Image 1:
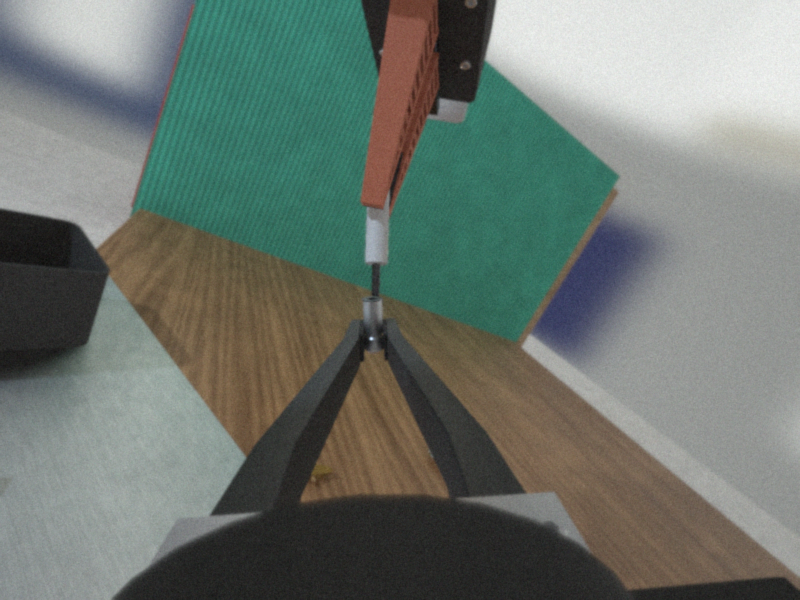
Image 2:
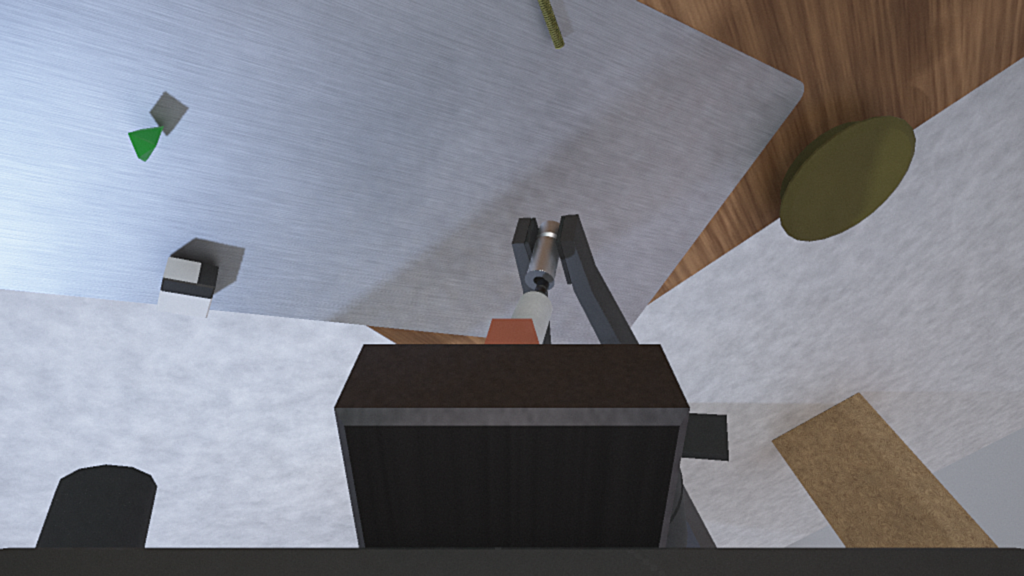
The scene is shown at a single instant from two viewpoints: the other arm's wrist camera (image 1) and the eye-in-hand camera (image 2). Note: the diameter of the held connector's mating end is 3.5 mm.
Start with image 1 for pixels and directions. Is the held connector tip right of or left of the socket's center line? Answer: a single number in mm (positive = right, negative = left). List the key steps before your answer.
Tip at (375, 296), socket at (372, 298)
Gap along the axis ≈ 1.1 mm
Pushed straight in, it lands at (375, 298)
Its miss has a component of 3.2 px right
Scale that way ≈ 2.38 px/mm
Offset = 3.2 / 2.38 = 1.3 mm
Answer: 1.3

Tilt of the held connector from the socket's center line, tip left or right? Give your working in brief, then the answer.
Tip at (375, 296)
30 mm back along its center line: (377, 226)
If it were straight, that would be at (372, 223)
The difference has a component of 5.2 px right
At about 2.41 px/mm, that's 5.2 / 2.41 = 2.2 mm
Its tail end leans asin(2.2 / 30) = 4° that way, so its tip points left
Answer: Left

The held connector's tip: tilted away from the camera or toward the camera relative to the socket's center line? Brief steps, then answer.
If it were straight, the held connector would be seen about 76° from end-on
It's seen about 96° from end-on
Its tail end leans 96 - 76 = 20° away from the camera, so its tip points toward the camera
Answer: Toward
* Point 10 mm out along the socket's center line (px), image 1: (371, 275)
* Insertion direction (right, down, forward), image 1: [0.02, 0.97, 0.25]
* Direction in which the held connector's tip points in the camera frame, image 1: [-0.02, 1.00, -0.10]
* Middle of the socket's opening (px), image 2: (539, 280)
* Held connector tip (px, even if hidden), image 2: (543, 283)
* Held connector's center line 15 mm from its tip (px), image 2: (534, 308)
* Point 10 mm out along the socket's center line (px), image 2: (533, 306)
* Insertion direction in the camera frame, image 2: [0.21, -0.73, 0.65]
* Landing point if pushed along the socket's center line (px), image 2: (544, 281)

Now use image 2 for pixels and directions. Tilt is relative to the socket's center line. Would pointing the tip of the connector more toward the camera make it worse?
No

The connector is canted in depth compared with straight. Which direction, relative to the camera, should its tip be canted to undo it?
Toward the camera
